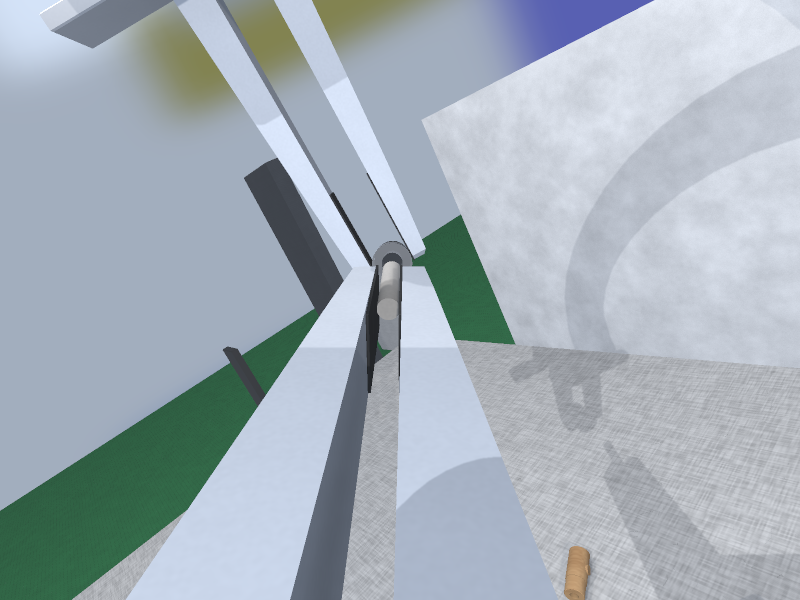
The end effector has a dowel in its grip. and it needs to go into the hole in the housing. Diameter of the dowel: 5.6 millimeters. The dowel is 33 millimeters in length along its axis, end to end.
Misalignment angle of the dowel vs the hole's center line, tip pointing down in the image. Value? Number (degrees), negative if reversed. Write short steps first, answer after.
Tip at (392, 270)
30 mm back along its center line: (388, 305)
If it were straight, that would be at (391, 280)
The difference has a component of 24.7 px down in the image
At about 4.04 px/mm, that's 24.7 / 4.04 = 6.1 mm
Its back end leans asin(6.1 / 30) = 12° that way, so its tip points up in the image
So: -12
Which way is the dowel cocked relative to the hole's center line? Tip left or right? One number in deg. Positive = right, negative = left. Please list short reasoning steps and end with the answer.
Tip at (392, 270)
30 mm back along its center line: (388, 305)
If it were straight, that would be at (391, 280)
The difference has a component of 2.5 px left
At about 4.08 px/mm, that's 2.5 / 4.08 = 0.6 mm
Its back end leans asin(0.6 / 30) = 1° that way, so its tip points right
So: 1
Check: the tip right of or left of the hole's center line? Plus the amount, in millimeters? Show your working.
Tip at (392, 270), hole at (392, 263)
Gap along the axis ≈ 29.6 mm
Pushed straight in, it lands at (392, 263)
Its miss has a component of 0.4 px right
Scale that way ≈ 2.74 px/mm
Offset = 0.4 / 2.74 = 0.1 mm
So: 0.1 mm right
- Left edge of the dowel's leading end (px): (382, 270)
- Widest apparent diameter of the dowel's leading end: 18 px
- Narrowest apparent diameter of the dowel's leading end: 18 px
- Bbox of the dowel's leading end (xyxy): [382, 261, 401, 278]
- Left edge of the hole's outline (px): (381, 263)
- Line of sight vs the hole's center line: 4°
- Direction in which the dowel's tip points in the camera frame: [0.00, -0.34, 0.94]
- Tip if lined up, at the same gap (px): (391, 270)
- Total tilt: 12°
